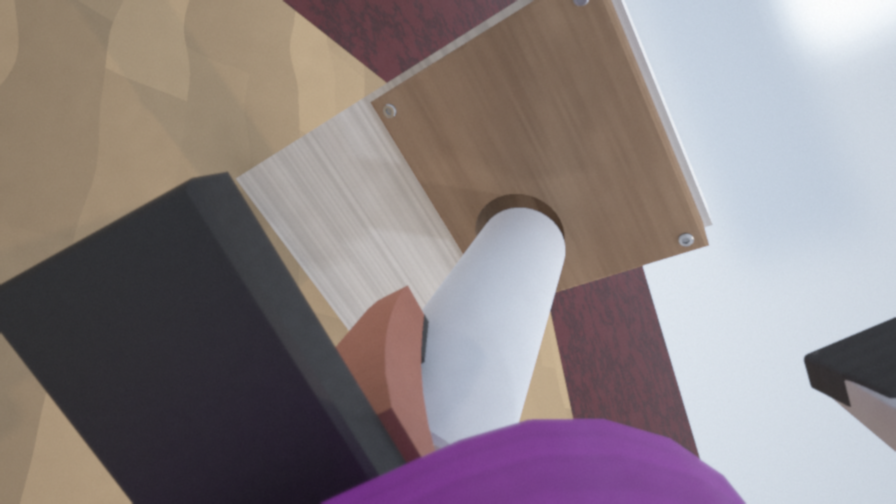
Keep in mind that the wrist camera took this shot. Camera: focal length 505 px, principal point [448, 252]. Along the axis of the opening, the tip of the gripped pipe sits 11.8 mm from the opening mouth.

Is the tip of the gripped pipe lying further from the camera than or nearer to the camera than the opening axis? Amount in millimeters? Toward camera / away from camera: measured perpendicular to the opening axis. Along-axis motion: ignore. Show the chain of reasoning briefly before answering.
Leading end at [521, 248], opening at [518, 235]
Gap along the axis ≈ 11.8 mm
Pushed straight in, it lands at [527, 232]
Its miss has a component of 5.7 px nearer to the camera
Scale that way ≈ 2.52 px/mm
Offset = 5.7 / 2.52 = 2.3 mm
Answer: nearer, 2.3 mm
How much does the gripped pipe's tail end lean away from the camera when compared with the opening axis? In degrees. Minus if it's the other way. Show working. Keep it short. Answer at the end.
If it were straight, the gripped pipe would be seen about 32° from end-on
It's seen about 24° from end-on
Its tail end leans 32 - 24 = 8° nearer to the camera, so its leading end points further from the camera
Answer: -8
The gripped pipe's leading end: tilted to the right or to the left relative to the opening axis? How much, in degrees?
right, 3 deg
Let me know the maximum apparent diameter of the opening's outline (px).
90 px
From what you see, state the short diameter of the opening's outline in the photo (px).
78 px
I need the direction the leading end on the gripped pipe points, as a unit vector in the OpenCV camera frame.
[0.31, -0.37, 0.88]
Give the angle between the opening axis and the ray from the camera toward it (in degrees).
30 deg
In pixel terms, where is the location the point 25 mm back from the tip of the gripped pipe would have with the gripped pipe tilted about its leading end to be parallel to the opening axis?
[506, 292]
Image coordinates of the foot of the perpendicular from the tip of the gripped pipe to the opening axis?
[512, 252]
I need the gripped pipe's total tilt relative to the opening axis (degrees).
8 deg
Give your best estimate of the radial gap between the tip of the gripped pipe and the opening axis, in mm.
3.3 mm
